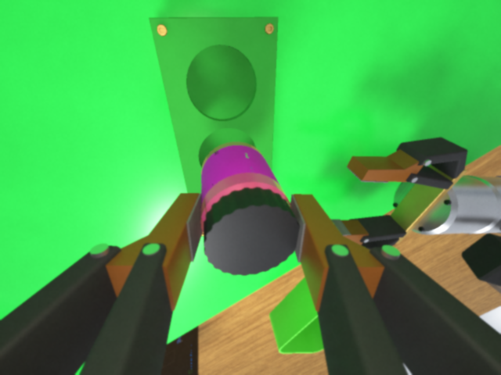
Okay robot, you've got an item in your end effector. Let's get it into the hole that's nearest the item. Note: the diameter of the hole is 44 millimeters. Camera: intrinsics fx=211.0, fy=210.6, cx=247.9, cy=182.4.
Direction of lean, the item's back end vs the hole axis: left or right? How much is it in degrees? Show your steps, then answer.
Leading end at x=234, y=171
50 mm back along its center line: x=248, y=223
If it were straight, that would be at x=250, y=224
The difference has a component of 2.1 px left
At about 2.2 px/mm, that's 2.1 / 2.2 = 1.0 mm
Its back end leans asin(1.0 / 50) = 1° that way, so its leading end points right
Answer: Left, 1 degree
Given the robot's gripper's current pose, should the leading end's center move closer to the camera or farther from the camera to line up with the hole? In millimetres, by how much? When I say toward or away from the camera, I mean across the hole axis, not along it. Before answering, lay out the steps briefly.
Leading end at x=234, y=171, hole at x=228, y=156
Gap along the axis ≈ 25.6 mm
Pushed straight in, it lands at x=229, y=154
Its miss has a component of 1.4 px closer to the camera
Scale that way ≈ 1.21 px/mm
Offset = 1.4 / 1.21 = 1.2 mm
Answer: Farther, 1.2 mm
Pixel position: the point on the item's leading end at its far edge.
x=241, y=194
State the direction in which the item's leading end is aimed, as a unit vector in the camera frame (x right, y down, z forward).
[-0.18, -0.52, 0.84]
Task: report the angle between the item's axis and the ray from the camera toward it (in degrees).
29 degrees
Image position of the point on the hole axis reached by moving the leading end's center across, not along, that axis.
x=233, y=173
